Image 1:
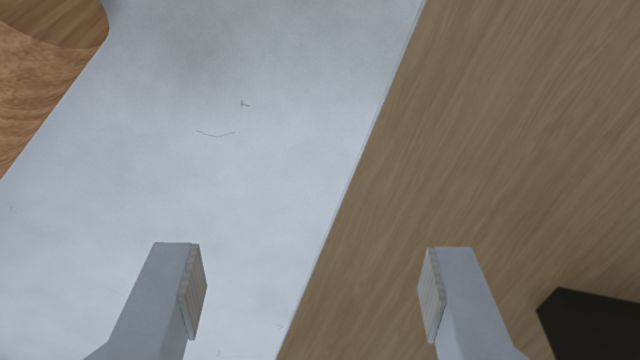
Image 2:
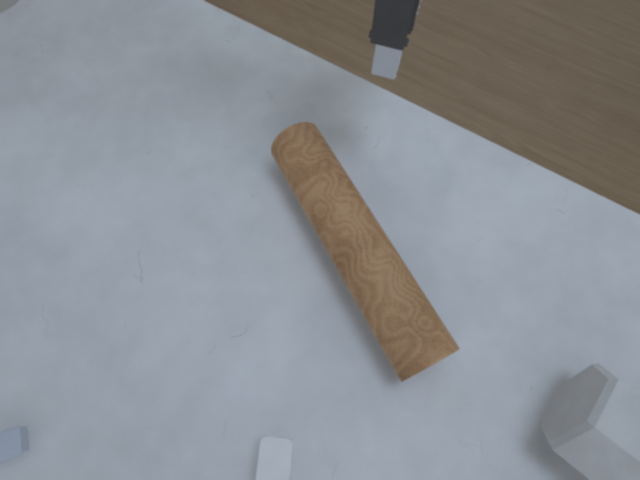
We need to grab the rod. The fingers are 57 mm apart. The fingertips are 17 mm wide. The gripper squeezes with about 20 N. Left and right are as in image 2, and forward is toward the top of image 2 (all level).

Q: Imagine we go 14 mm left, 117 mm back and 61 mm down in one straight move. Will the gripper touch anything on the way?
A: Yes.
